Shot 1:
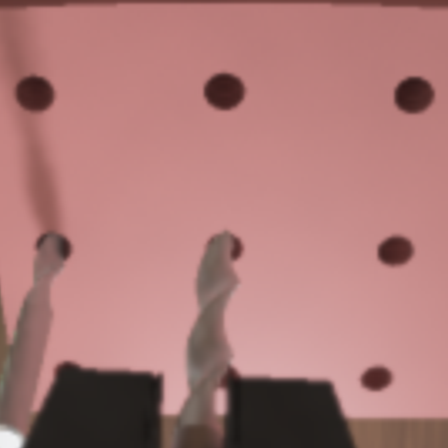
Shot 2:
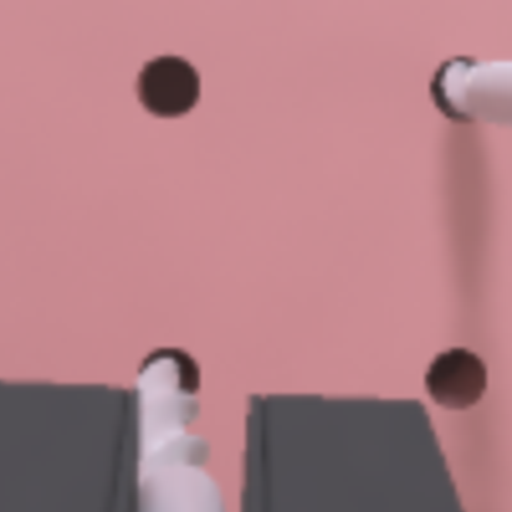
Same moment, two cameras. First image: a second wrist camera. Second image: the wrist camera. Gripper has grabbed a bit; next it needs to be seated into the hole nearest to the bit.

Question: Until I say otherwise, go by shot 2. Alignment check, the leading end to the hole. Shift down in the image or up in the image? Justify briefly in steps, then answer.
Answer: Leading end at (162, 389), hole at (169, 378)
Gap along the axis ≈ 33.5 mm
Pushed straight in, it lands at (172, 322)
Its miss has a component of 56.1 px up in the image
Scale that way ≈ 9.77 px/mm
Offset = 56.1 / 9.77 = 5.7 mm
Final answer: down

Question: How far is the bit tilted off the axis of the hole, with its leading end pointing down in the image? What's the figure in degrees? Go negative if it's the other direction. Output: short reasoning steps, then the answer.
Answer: Leading end at (162, 389)
30 mm back along its center line: (175, 489)
If it were straight, that would be at (147, 488)
The difference has a component of 0.4 px down in the image
At about 15.69 px/mm, that's 0.4 / 15.69 = 0.0 mm
Its tail end leans asin(0.0 / 30) = 0° that way
Final answer: 0
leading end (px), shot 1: (222, 246)
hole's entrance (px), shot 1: (224, 91)
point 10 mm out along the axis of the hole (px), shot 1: (224, 121)
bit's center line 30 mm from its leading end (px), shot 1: (202, 413)
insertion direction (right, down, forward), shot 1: [0.10, -0.65, 0.75]
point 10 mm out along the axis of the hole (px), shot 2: (166, 398)
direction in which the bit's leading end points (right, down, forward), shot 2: [0.04, -0.17, 0.98]
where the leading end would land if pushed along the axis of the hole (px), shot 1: (222, 124)
